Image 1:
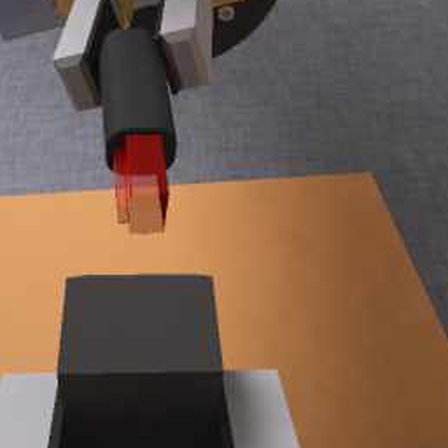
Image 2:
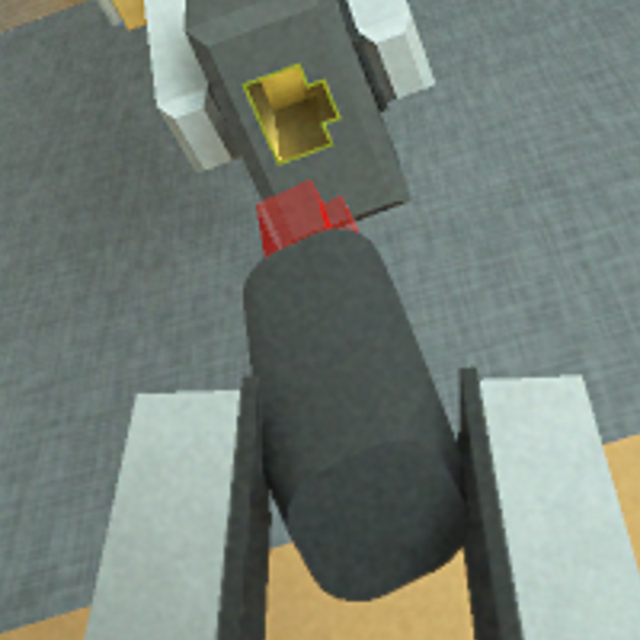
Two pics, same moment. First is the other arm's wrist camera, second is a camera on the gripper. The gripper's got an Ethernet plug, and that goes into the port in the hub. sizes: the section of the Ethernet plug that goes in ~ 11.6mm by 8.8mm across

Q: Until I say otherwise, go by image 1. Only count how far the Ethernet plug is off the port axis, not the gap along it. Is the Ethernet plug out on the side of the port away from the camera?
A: Yes
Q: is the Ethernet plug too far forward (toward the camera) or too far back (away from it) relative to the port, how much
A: too far back, 1.8 mm
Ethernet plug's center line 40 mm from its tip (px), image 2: (361, 451)
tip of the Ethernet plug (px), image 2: (305, 234)
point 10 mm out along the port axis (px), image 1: (147, 276)
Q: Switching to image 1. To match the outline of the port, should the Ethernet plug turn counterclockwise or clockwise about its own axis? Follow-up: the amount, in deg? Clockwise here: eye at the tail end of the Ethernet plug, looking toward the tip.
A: clockwise, 3 degrees
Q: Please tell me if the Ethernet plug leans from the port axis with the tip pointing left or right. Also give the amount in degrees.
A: right, 4 degrees
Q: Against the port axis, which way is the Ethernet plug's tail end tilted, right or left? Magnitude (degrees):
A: left, 4 degrees
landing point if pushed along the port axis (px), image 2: (289, 128)
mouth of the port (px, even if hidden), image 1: (148, 329)
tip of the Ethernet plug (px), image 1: (148, 215)
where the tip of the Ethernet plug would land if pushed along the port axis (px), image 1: (151, 335)
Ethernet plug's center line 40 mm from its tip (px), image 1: (131, 72)
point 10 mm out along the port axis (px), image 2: (293, 152)
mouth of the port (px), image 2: (288, 115)
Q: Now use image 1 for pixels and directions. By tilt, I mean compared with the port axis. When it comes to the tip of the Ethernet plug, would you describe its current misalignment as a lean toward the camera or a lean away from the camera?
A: Away
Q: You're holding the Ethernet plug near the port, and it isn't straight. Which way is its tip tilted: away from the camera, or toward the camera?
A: away
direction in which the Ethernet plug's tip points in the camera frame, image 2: [-0.16, -0.25, 0.96]
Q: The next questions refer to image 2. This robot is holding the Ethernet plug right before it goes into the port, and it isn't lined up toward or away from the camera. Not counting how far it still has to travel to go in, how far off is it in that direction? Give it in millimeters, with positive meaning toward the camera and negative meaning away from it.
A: -1.9 mm
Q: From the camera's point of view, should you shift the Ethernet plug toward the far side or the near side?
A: The near side
